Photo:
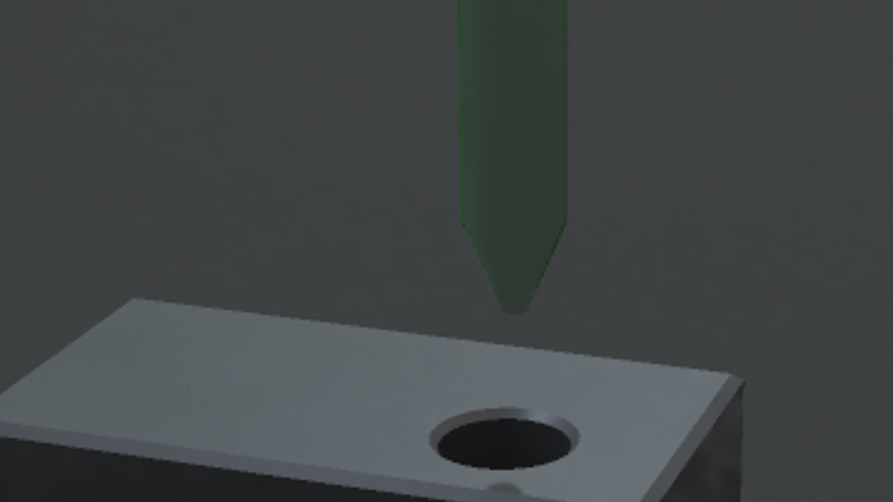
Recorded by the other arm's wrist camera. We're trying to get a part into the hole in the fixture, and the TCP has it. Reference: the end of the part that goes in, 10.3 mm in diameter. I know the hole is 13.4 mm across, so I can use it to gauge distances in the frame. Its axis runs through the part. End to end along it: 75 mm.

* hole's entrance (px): (504,437)
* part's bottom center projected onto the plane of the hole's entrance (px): (515,438)
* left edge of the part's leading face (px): (501,309)
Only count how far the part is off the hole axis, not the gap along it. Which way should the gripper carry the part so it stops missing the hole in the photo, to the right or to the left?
It should carry it to the left.
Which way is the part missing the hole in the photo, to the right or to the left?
It's missing it to the right.
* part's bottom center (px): (514,309)
